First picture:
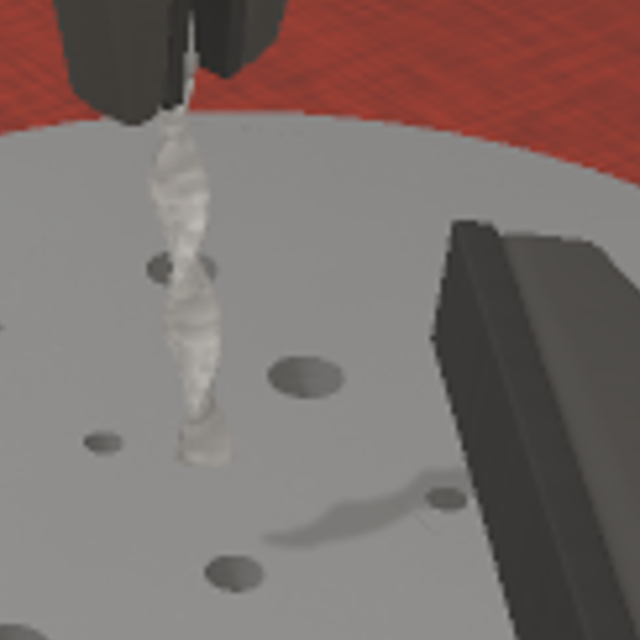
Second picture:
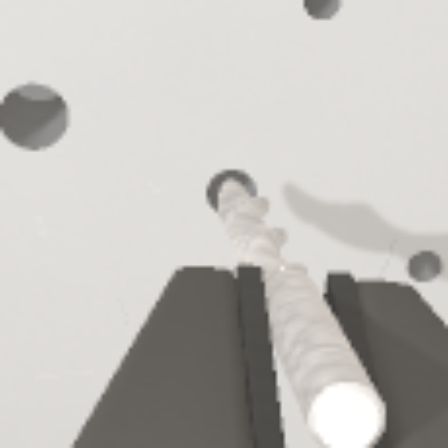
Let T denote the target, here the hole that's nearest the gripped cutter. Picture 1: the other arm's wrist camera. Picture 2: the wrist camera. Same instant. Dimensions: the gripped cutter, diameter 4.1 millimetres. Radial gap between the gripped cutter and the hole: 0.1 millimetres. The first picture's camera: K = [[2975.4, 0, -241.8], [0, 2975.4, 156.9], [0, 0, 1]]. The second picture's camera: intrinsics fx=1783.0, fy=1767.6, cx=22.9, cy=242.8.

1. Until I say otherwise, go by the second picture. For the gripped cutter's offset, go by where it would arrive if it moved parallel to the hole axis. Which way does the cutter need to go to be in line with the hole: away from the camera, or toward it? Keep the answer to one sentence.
It needs to go away from the camera.
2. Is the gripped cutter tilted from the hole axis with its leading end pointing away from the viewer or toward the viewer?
away
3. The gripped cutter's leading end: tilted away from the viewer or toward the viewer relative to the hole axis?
away
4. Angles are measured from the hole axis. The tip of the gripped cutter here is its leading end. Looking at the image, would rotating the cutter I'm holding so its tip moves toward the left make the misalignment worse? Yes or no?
Yes
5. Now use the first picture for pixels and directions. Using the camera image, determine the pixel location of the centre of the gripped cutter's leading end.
(205, 460)
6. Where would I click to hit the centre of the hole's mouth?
(234, 573)
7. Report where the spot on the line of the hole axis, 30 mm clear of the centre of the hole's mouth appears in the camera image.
(246, 218)
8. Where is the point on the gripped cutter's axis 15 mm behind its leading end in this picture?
(186, 270)
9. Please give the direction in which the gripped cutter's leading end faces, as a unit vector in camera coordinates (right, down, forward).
[0.14, 0.92, 0.37]
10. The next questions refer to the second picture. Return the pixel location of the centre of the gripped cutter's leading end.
(239, 199)
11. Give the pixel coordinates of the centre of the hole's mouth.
(231, 192)
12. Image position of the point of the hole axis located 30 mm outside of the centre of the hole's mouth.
(256, 346)
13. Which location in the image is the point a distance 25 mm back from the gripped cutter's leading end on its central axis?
(278, 279)
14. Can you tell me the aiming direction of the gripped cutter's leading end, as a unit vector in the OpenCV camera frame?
[0.01, -0.24, 0.97]
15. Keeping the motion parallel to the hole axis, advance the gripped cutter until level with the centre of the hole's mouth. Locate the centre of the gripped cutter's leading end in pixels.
(232, 162)
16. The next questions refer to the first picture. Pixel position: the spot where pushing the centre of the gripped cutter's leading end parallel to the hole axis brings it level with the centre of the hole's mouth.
(202, 557)
